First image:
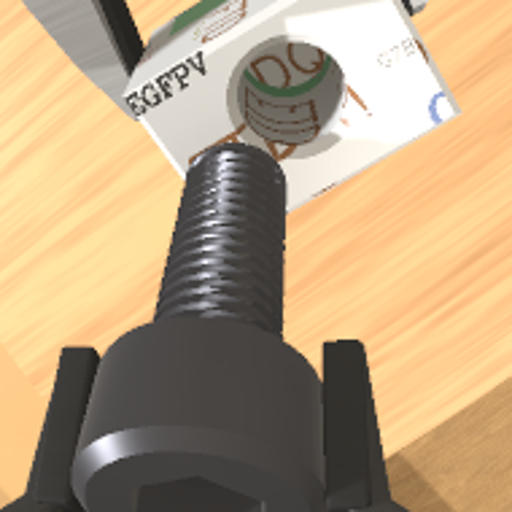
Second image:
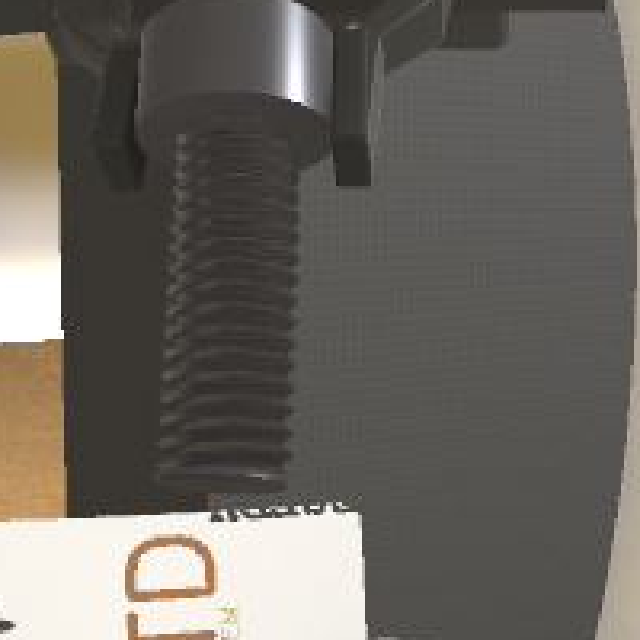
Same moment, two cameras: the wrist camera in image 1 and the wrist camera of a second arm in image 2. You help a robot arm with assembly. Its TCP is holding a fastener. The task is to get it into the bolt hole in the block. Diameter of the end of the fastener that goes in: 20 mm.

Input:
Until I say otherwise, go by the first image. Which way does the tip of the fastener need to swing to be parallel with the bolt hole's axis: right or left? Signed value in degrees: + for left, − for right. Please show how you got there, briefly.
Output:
Tip at (236, 184)
50 mm back along its center line: (211, 381)
If it were straight, that would be at (236, 351)
The difference has a component of 30.1 px left
At about 7.33 px/mm, that's 30.1 / 7.33 = 4.1 mm
Its rear end leans asin(4.1 / 50) = 5° that way, so its tip points right
Answer: 5
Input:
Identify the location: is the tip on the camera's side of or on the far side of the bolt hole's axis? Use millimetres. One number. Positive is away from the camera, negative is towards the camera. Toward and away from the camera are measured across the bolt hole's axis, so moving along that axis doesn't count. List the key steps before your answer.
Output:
The first image: tip at (236, 184), bolt hole at (293, 98)
The second image: tip at (222, 486), bolt hole at (104, 517)
Let g be the gap along the axis, d the offset away from the first image's camera, and s the offset to the right in the first image
s ≈ -11.8 mm
In the first image it looks 14.2 mm out along the axis: 0.35 g + 0.93 d + 0.11 s = 14.2
In the second image it looks 3.4 mm out along the axis: 1.0 g = 3.4
Solving: g = 3.4 mm, d = 15.4 mm
Answer: 15.4
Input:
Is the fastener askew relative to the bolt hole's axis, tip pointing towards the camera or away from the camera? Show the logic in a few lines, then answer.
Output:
Tip at (236, 184)
50 mm back along its center line: (211, 381)
If it were straight, that would be at (236, 351)
The difference has a component of 31.1 px away from the camera
At about 5.53 px/mm, that's 31.1 / 5.53 = 5.6 mm
Its rear end leans asin(5.6 / 50) = 6° that way, so its tip points towards the camera
Answer: Towards
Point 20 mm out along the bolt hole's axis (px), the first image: (300, 140)
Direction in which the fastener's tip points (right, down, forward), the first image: [-0.06, -0.45, 0.89]
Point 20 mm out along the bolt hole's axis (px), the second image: (97, 363)
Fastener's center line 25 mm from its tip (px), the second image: (230, 314)
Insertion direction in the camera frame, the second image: [0.04, 0.98, -0.21]
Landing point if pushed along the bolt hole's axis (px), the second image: (223, 510)
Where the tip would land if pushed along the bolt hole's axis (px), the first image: (237, 176)
